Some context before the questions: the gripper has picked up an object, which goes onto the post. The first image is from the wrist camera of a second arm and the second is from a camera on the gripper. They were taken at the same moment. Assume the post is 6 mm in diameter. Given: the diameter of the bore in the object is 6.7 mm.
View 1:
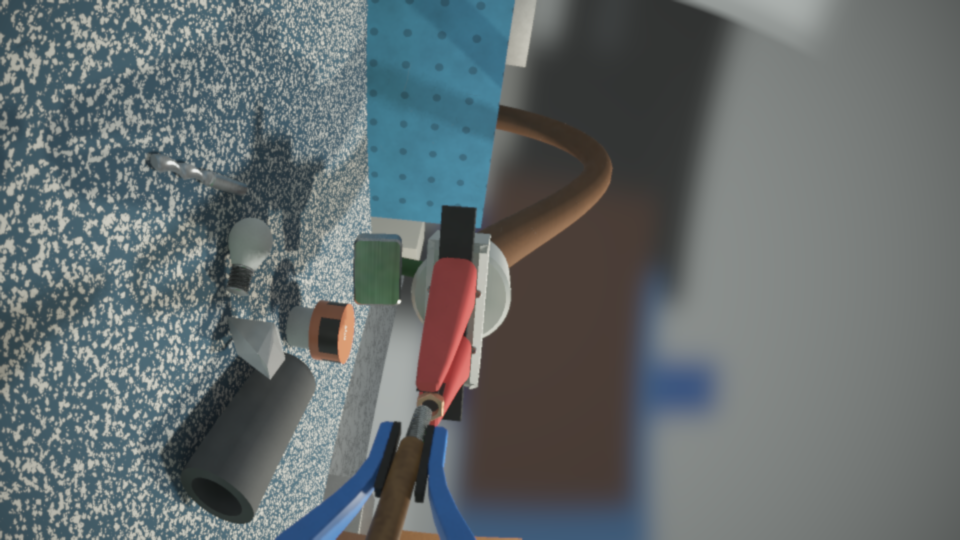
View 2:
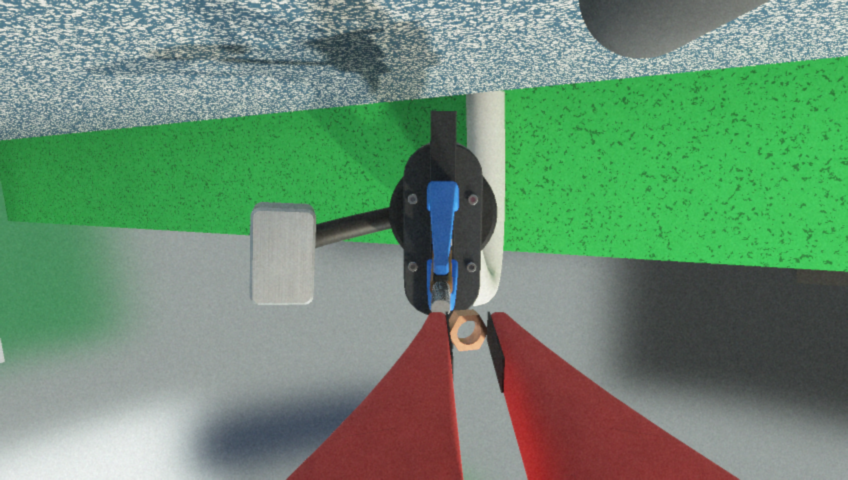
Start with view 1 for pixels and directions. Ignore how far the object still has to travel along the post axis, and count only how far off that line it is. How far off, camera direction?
6.1 mm too far from the camera.
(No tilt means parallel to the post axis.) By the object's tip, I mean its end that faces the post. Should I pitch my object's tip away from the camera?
Yes.
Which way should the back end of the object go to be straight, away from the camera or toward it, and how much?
Toward the camera, 17 degrees.
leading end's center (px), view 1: (429, 408)
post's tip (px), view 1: (423, 412)
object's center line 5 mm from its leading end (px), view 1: (430, 403)
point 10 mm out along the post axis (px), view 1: (428, 396)
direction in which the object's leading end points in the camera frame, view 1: [0.03, 0.01, -1.00]
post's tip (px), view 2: (440, 308)
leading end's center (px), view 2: (463, 326)
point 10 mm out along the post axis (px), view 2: (440, 322)
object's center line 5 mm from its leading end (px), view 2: (469, 332)
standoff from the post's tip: 1.16 cm
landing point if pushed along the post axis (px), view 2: (462, 310)
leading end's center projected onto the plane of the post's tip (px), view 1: (423, 427)
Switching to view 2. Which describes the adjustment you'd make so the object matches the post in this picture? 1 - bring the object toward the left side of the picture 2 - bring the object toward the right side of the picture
1
